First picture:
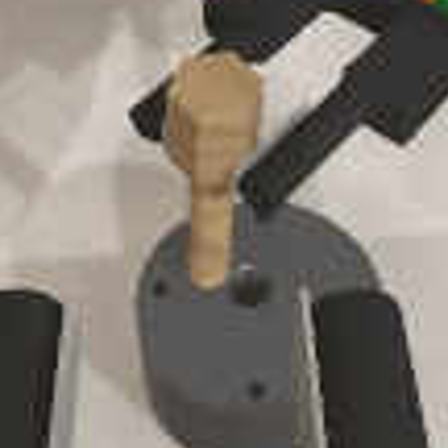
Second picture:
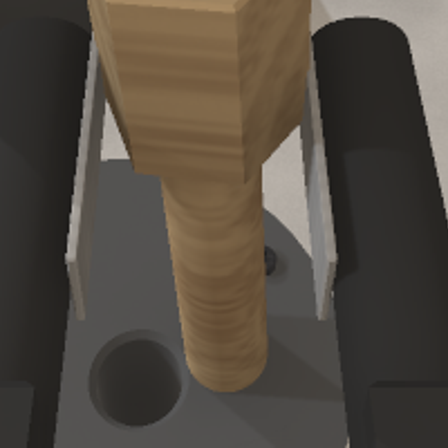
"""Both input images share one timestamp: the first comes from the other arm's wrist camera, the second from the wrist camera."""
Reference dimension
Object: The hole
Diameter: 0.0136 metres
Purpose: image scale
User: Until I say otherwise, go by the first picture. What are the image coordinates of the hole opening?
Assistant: (249,286)
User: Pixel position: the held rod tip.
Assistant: (207,270)
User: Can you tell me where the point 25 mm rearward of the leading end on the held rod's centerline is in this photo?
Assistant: (209,227)
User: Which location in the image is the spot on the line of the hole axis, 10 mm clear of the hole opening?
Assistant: (250,269)
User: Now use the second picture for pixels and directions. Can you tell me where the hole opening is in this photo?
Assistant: (138,378)
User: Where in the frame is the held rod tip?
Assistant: (226,350)
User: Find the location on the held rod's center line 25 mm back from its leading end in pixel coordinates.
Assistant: (219,266)
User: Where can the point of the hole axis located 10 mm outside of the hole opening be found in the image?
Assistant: (134,347)
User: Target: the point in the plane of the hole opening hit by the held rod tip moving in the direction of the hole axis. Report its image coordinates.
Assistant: (226,351)
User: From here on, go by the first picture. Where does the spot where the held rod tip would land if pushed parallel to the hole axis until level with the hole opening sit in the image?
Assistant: (207,270)
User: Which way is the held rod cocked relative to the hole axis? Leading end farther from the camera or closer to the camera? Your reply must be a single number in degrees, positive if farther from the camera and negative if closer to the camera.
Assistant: +1.1
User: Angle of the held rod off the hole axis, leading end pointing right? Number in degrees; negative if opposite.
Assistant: -1.3
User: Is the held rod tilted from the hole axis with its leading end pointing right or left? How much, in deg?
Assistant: 1.3 deg left
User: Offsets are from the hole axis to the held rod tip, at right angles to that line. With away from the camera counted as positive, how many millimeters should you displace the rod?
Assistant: -5.3 mm
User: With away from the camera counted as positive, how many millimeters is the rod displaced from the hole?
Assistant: 5.3 mm
